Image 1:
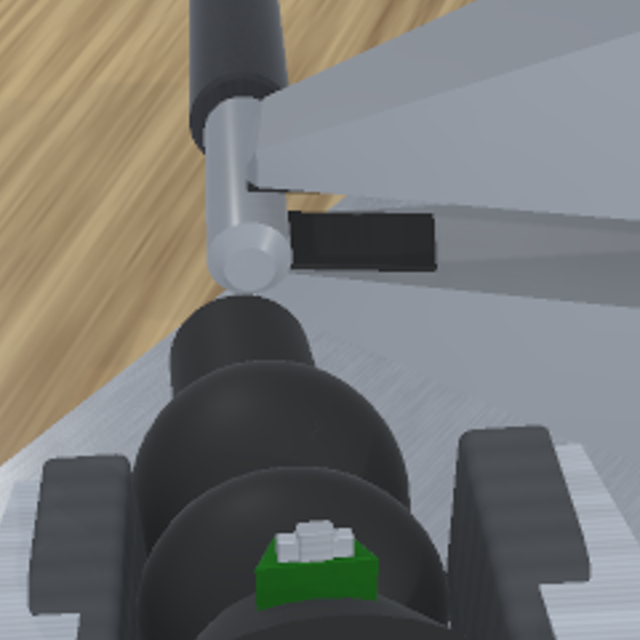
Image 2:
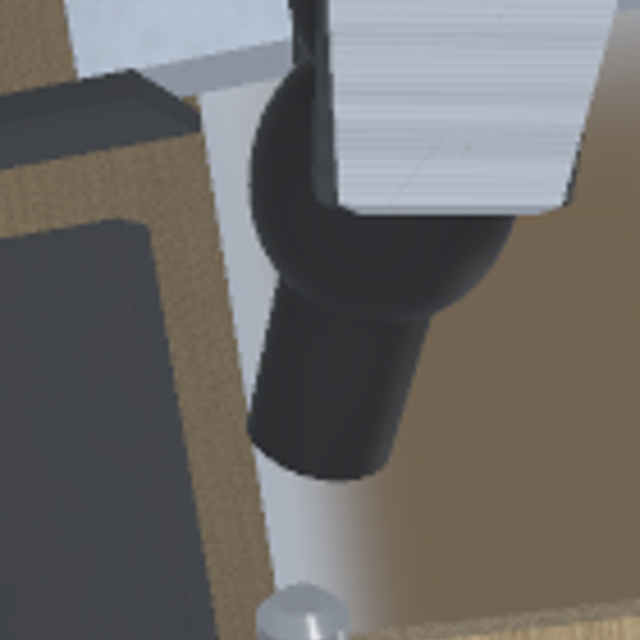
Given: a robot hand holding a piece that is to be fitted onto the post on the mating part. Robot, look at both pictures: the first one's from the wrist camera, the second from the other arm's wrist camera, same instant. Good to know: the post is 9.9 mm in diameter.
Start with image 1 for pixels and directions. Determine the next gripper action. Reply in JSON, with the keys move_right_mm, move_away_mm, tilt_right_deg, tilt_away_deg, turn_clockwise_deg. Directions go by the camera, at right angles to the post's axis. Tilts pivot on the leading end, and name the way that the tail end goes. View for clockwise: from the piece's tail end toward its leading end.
{"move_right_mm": 1.7, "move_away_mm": 2.0, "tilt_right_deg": -4, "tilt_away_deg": 13, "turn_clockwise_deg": 0}
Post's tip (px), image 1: (250, 269)
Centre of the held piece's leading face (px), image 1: (239, 358)
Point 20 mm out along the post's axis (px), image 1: (257, 386)
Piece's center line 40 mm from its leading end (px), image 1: (290, 606)
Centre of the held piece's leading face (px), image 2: (318, 439)
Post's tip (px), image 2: (302, 599)
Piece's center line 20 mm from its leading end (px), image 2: (367, 248)
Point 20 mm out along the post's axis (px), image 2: (298, 427)
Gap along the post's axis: 17.8 mm
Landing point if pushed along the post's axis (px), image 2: (320, 589)
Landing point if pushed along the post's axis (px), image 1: (234, 256)

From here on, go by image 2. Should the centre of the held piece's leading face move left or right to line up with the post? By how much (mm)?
Left, 1.9 mm

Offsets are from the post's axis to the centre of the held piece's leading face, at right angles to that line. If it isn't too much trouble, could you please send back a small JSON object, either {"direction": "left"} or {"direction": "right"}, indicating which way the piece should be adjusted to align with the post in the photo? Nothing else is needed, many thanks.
{"direction": "left"}

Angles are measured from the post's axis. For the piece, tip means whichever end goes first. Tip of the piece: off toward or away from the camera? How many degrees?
Away, 4°
